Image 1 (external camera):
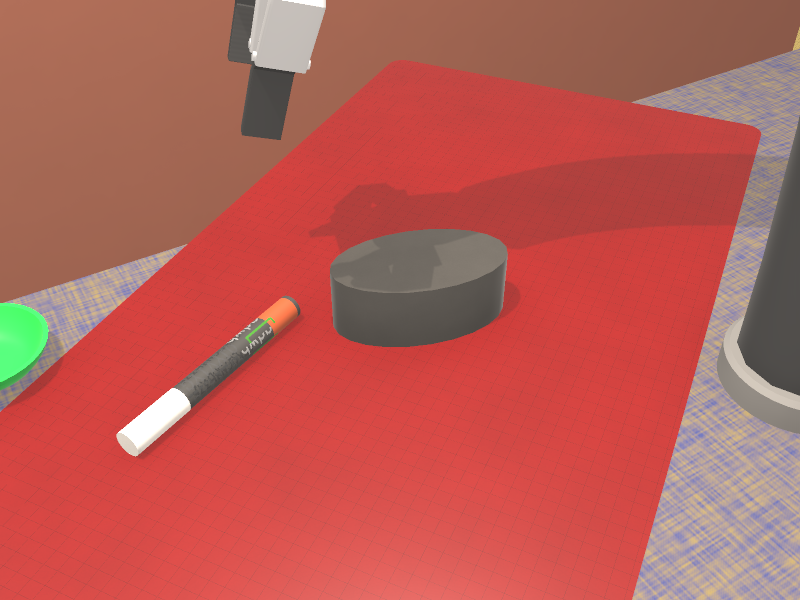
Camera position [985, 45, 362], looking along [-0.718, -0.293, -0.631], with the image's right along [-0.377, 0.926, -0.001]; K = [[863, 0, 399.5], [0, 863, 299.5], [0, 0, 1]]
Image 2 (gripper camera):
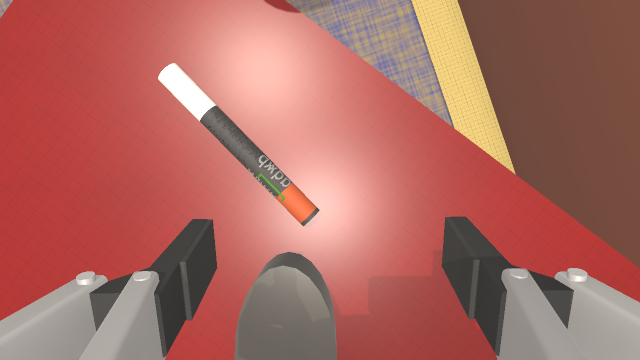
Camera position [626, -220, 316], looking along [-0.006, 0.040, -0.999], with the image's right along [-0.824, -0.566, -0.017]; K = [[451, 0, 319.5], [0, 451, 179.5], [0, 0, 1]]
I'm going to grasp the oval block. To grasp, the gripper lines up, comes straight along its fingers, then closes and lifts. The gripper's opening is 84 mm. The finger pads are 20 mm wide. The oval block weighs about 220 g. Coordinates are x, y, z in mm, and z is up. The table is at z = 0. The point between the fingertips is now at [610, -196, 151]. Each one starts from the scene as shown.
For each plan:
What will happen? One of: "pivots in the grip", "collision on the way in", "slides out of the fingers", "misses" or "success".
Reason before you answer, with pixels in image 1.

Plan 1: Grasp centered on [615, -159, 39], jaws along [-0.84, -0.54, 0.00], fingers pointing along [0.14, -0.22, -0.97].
Open fingertips: [313, 238] and [328, 321]
Their height above the table: 39 mm
Way in: clear.
The fingers overlap it by 7 mm from their tips.
They meet a corner or a slope.
That's too steep for friction to hold.
Answer: slides out of the fingers

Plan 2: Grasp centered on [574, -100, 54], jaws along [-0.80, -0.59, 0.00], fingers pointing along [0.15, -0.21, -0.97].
Open fingertips: [416, 205] and [453, 282]
Their height above the table: 54 mm
Way in: clear.
Between the pads: nothing. They close 9 mm short of it.
Answer: misses

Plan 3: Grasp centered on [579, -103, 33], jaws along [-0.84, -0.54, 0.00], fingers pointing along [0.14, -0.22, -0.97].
Open fingertips: [412, 235] and [440, 315]
Their height above the table: 33 mm
Way in: clear.
The fingers overlap it by 14 mm from their tips.
Width at the pads: 62 mm
Once gripped, the pads press on it head-on.
Weight: about 220 g
Center of mass: [419, 286]
The pads can hold that.
Answer: success
